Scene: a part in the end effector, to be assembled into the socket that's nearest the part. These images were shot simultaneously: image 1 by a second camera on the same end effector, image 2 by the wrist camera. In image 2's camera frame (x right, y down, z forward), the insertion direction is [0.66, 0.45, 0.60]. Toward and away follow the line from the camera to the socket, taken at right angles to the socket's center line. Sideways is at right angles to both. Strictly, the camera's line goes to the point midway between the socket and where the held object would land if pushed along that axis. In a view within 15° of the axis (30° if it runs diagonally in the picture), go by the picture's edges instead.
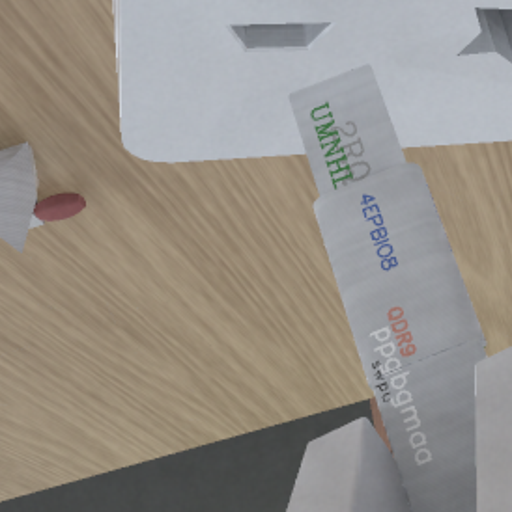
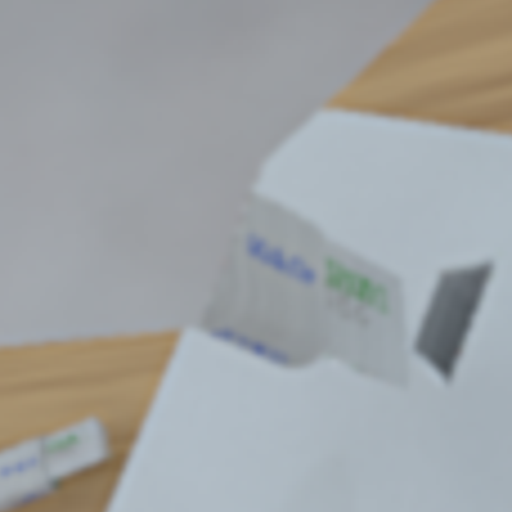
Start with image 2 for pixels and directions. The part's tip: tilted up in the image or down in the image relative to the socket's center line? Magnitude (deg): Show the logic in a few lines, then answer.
Tip at [388, 338]
20 mm back along its center line: [258, 273]
If it were straight, that would be at [273, 246]
The difference has a component of 31.1 px down in the image
At about 12.44 px/mm, that's 31.1 / 12.44 = 2.5 mm
Its back end leans asin(2.5 / 20) = 7° that way, so its tip points up in the image
Final answer: up, 7 deg
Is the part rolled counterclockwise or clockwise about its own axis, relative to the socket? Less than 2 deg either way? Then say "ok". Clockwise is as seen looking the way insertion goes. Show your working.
Across its tip, its midline runs from [385, 287] to [392, 390]
Matched to the socket, that would run from [404, 287] to [373, 389]
So it's rolled about 23° counterclockwise
Final answer: counterclockwise
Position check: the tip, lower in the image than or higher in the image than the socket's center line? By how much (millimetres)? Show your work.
Tip at [388, 338], socket at [447, 315]
Gap along the axis ≈ 7.4 mm
Pushed straight in, it lands at [427, 368]
Its miss has a component of 53.6 px down in the image
Scale that way ≈ 11.12 px/mm
Offset = 53.6 / 11.12 = 4.8 mm
Final answer: lower, 4.8 mm
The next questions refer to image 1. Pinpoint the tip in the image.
[332, 84]
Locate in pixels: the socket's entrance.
[279, 37]
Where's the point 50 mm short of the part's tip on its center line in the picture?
[474, 501]
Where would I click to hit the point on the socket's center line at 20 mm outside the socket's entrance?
[303, 178]
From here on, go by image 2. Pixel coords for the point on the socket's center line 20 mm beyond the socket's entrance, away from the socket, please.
[341, 225]
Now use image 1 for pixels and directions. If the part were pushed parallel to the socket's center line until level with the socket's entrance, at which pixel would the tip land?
[322, 36]
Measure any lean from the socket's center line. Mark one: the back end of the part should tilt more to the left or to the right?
left
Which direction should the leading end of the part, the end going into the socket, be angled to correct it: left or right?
right
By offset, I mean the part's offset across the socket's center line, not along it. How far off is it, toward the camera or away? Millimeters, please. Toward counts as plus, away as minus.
-1.1 mm
